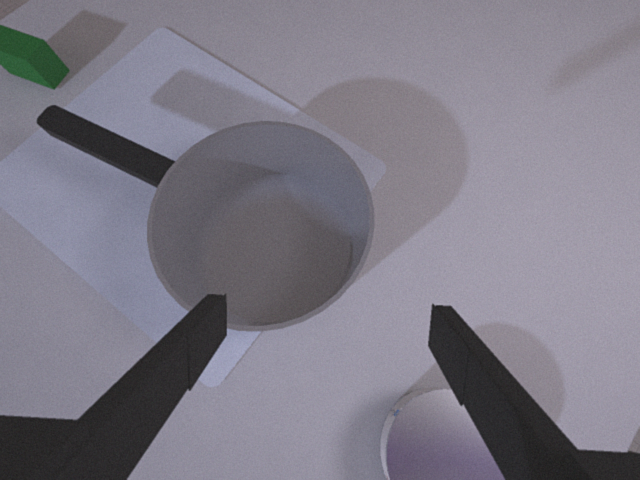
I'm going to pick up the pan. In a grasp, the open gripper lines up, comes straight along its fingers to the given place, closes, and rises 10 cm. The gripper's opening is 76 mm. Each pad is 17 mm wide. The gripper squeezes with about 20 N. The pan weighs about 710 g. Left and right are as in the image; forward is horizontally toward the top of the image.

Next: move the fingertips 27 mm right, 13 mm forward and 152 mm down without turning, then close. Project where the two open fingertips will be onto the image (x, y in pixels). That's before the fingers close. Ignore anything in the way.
(312, 326) and (411, 331)

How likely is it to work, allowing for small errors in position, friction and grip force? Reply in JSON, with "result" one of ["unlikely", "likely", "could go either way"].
{"result": "unlikely"}
